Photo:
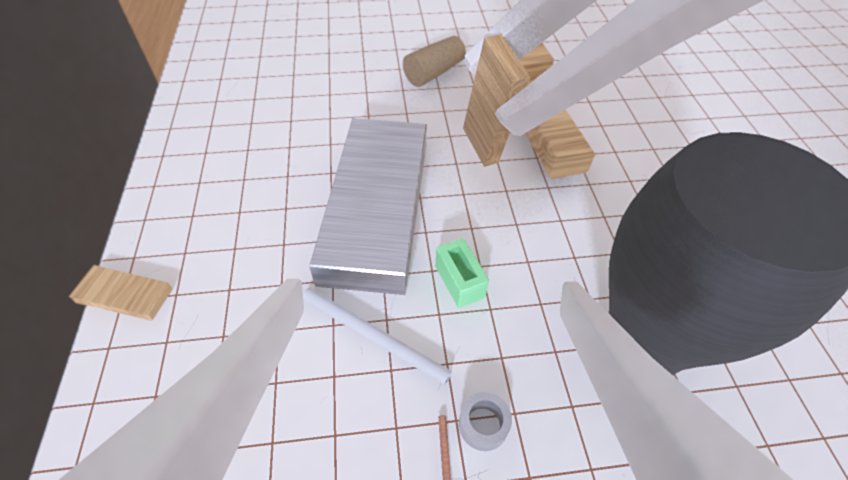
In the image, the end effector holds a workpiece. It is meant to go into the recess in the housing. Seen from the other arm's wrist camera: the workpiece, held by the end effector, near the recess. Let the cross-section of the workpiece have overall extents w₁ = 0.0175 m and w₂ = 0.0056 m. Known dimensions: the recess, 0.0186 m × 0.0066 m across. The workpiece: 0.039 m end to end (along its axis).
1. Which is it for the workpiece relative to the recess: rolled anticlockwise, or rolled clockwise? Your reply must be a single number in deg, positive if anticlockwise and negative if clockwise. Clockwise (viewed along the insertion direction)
-1
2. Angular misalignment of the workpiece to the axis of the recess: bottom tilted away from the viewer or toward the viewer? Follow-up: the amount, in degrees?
9° away
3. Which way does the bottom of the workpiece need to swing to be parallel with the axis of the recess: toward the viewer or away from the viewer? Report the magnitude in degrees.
9° toward
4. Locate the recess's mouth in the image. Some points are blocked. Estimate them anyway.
(462, 263)
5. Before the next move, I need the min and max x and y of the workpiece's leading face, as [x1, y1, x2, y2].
[464, 126, 496, 166]
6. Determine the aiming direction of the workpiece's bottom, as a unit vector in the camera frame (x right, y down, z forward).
[-0.09, 0.46, 0.88]
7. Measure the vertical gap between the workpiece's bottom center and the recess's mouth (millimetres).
70.0
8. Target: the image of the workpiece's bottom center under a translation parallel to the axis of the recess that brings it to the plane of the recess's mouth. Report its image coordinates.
(463, 261)
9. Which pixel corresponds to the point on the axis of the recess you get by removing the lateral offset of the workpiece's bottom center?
(478, 148)
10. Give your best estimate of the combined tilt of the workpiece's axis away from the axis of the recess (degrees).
10
